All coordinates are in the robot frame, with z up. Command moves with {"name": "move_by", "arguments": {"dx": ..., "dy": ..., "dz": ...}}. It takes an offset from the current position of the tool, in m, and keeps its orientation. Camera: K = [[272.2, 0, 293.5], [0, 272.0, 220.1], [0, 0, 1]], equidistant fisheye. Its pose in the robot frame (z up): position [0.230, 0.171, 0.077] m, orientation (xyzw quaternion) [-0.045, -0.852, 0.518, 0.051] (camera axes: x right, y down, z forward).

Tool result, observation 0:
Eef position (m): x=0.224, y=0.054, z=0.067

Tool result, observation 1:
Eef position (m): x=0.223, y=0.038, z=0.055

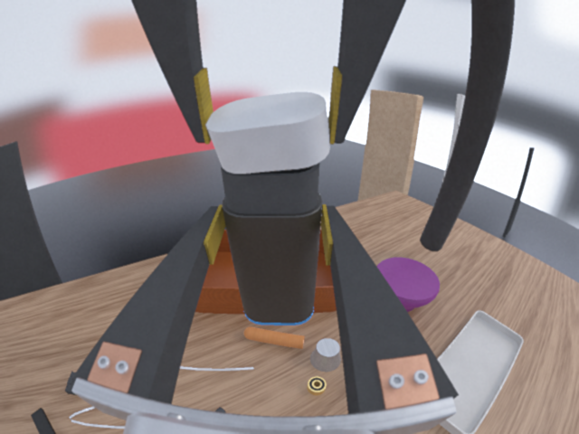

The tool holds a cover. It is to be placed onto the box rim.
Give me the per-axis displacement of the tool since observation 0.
x=-0.001, y=-0.016, z=-0.012

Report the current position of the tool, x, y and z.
x=0.223, y=0.038, z=0.055
